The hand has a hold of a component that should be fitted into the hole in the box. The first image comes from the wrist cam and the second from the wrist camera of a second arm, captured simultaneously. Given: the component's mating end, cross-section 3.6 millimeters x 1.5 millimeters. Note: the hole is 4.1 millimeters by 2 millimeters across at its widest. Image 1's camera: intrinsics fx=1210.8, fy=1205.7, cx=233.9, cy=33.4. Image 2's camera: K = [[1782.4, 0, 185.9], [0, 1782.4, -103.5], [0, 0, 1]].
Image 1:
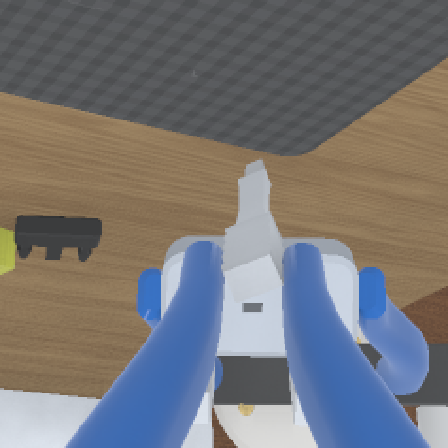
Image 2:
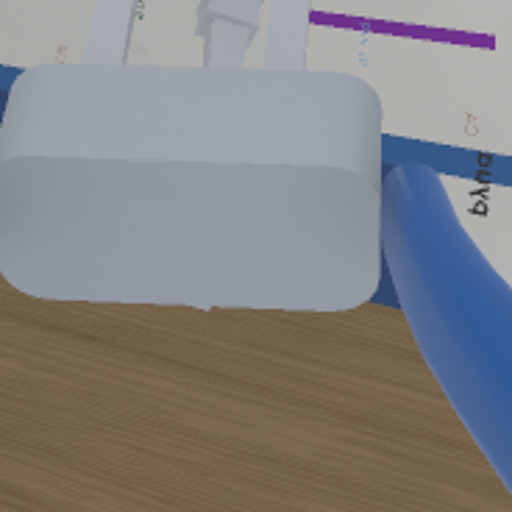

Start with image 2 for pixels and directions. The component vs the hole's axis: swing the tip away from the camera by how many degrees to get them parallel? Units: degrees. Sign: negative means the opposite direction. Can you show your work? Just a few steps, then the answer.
Tip at (197, 304)
50 mm back along its center line: (227, 23)
If it were straight, that would be at (229, 41)
The difference has a component of 18.6 px nearer to the camera
At about 5.2 px/mm, that's 18.6 / 5.2 = 3.6 mm
Its back end leans asin(3.6 / 50) = 4° that way, so its tip points further from the camera
=> -4

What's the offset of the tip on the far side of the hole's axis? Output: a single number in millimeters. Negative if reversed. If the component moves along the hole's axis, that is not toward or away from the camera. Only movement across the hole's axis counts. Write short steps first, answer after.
Image 2: tip at (197, 304), hole at (184, 129)
Image 1: tip at (254, 165), hole at (252, 308)
Let g be the gap along the axis, d the offset away from image 2's camera, and s the offset to the right in image 2
s ≈ 4.3 mm
In image 2 it looks -21.1 mm out along the axis: 0.69 g - 0.72 d + 0.01 s = -21.1
In image 1 it looks -28.9 mm out along the axis: 0.28 g - 0.95 d - 0.12 s = -28.9
Solving: g = 0.8 mm, d = 30.1 mm
=> 30.1

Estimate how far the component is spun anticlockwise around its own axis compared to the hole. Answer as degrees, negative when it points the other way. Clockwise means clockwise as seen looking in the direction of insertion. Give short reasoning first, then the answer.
Across its tip, its midline runs from (184, 300) to (211, 308)
Matched to the hole, that would run from (183, 303) to (212, 304)
So it's rolled about 23° anticlockwise
=> 23

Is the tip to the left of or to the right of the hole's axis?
right

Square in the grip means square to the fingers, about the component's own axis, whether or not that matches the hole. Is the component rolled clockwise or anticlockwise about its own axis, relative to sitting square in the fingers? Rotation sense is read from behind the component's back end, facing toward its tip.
anticlockwise
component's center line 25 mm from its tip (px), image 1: (254, 197)
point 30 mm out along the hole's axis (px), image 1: (252, 354)
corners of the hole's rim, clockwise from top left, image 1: (242, 303), (262, 303), (262, 313), (242, 312)
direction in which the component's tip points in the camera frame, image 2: [-0.09, 0.64, -0.76]
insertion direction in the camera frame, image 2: [-0.10, 0.59, -0.80]
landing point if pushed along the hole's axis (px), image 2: (197, 309)
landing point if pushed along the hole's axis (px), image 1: (254, 164)

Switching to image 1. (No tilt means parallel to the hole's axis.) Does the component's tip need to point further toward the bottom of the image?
Yes
